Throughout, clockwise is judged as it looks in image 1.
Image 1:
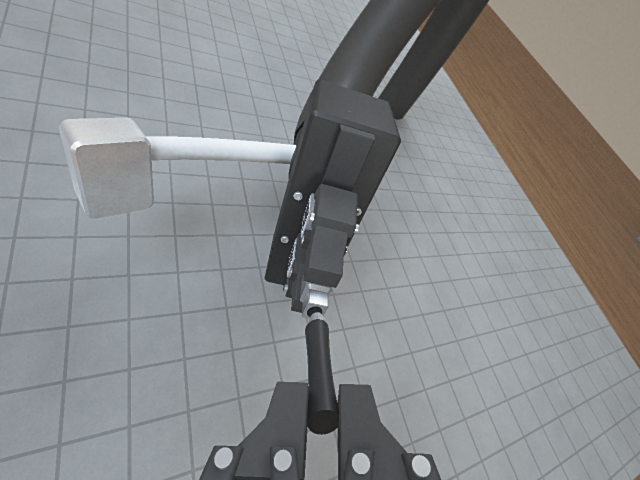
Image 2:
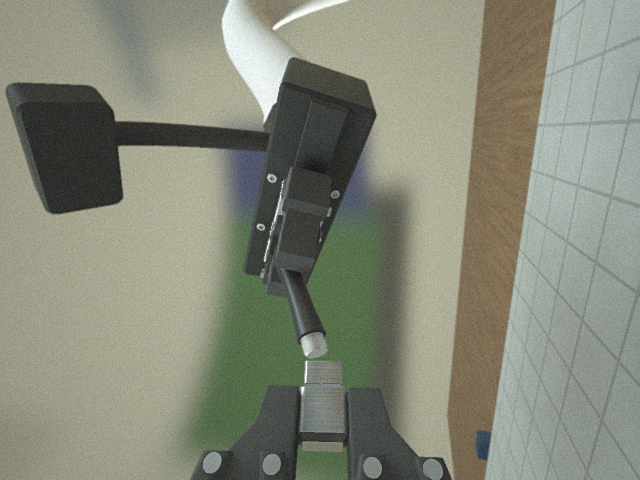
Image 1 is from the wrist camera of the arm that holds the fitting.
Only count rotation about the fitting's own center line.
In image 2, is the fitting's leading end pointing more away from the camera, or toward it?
toward
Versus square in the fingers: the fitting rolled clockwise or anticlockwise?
clockwise
